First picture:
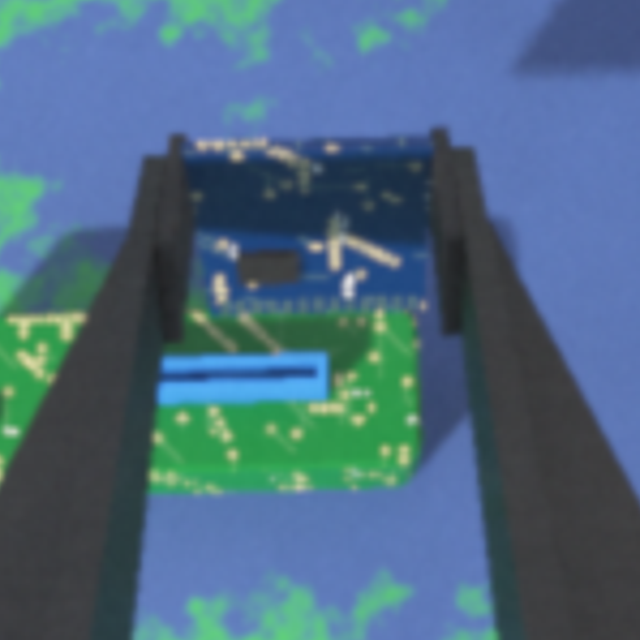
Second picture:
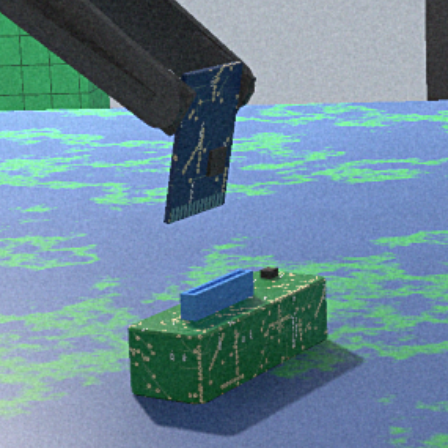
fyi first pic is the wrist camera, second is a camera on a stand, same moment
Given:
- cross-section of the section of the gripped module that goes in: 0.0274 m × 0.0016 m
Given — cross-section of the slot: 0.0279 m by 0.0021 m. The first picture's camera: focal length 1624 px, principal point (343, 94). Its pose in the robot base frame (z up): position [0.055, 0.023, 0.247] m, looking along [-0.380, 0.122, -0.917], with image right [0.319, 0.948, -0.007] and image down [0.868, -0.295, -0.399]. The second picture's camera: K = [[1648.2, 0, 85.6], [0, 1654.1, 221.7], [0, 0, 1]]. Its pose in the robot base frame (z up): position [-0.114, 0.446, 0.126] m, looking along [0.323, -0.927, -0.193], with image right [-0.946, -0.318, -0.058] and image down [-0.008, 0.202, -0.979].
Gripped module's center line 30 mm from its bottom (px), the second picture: (208, 102)
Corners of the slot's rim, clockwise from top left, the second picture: (186, 292), (240, 270), (246, 271), (193, 293)
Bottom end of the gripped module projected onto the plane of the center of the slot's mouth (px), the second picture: (198, 294)
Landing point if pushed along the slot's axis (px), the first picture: (320, 350)
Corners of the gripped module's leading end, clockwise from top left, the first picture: (211, 305), (422, 299), (423, 310), (211, 316)

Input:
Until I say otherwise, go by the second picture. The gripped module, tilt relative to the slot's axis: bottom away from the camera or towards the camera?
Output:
Away

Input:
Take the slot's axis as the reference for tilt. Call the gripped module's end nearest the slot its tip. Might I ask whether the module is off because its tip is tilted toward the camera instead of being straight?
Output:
No

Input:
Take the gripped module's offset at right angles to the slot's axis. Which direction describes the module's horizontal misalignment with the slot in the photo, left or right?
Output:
Left

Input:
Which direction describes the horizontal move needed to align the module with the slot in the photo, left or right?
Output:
Right
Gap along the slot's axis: 21.7 mm
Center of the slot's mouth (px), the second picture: (217, 281)

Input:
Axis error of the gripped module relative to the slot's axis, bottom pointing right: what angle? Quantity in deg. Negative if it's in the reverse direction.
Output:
-10

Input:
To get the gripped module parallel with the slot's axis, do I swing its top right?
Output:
No
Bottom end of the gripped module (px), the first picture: (317, 307)
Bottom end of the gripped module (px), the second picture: (194, 213)

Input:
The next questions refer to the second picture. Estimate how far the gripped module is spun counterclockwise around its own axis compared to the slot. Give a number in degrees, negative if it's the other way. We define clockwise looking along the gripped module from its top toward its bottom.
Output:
0
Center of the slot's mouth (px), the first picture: (218, 373)

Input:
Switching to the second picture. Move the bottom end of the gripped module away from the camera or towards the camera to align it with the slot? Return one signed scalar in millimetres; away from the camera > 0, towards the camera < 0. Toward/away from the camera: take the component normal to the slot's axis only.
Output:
13.8

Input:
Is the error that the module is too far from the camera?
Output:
No

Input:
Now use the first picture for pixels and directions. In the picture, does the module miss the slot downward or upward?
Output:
It misses upward in the picture.

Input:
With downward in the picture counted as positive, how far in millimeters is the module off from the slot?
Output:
-3.3 mm
